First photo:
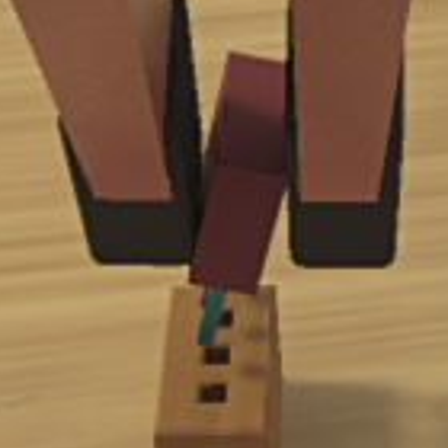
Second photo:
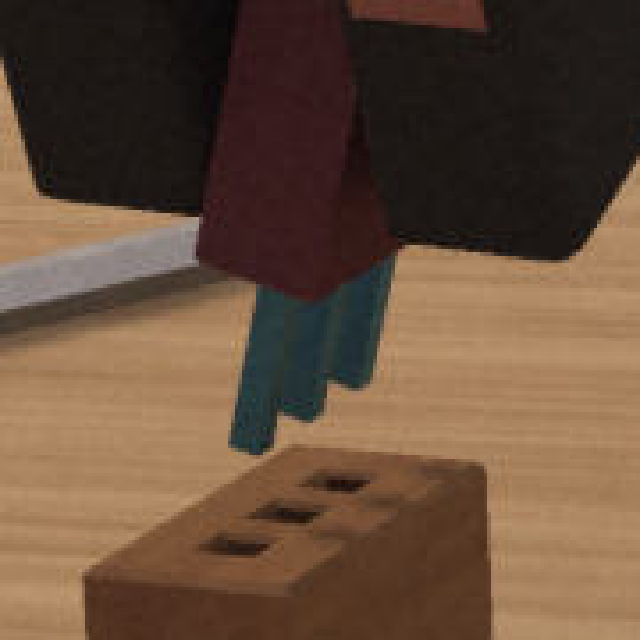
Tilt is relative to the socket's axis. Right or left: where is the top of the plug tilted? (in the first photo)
right

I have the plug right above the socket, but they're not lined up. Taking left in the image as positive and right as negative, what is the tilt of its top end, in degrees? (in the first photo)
-15°

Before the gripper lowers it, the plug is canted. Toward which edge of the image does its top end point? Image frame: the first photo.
Right

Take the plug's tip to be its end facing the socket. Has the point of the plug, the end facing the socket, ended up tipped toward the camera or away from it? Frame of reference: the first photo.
Away from it

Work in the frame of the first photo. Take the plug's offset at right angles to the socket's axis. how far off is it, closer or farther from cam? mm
farther, 3.1 mm

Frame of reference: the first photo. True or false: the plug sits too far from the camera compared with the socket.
True
